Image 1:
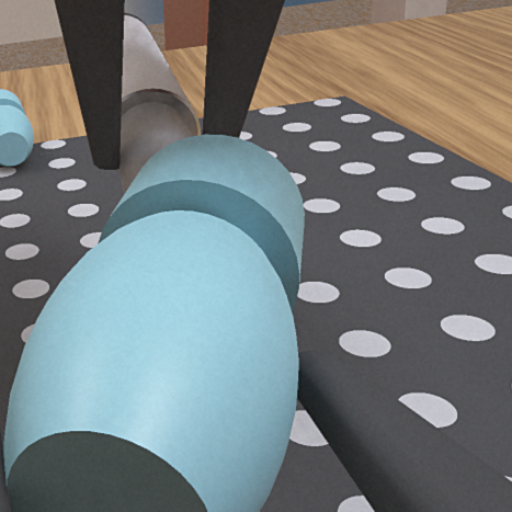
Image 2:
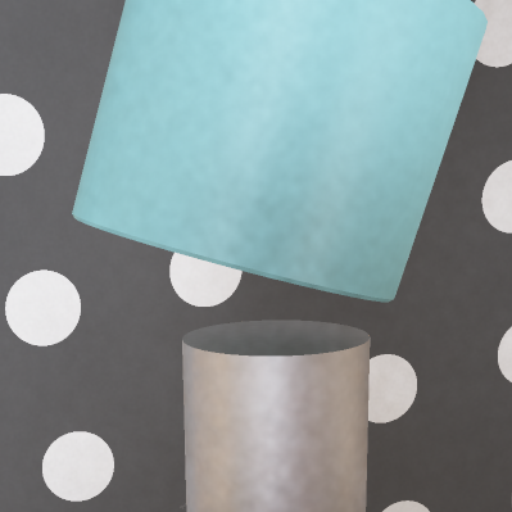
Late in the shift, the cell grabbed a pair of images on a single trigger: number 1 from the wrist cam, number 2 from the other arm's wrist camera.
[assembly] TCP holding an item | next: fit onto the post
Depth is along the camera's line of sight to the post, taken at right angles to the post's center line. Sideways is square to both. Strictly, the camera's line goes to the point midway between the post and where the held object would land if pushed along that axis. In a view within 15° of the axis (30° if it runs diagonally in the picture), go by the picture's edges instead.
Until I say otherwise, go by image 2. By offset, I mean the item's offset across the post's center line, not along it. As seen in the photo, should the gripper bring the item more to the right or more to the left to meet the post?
It should bring it more to the right.

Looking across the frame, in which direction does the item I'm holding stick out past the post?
To the left.

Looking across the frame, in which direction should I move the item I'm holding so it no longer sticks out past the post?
To the right.

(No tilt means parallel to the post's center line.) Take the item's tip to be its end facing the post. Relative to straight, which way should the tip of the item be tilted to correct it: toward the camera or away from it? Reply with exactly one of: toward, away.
away

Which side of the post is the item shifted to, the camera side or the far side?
The camera side, 3.8 mm.

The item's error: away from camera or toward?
Toward the camera.

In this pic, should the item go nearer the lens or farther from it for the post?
Farther

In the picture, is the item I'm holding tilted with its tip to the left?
Yes

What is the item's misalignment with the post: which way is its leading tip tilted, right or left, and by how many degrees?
Left, 17 degrees

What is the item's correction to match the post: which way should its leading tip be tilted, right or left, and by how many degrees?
Right, 17 degrees
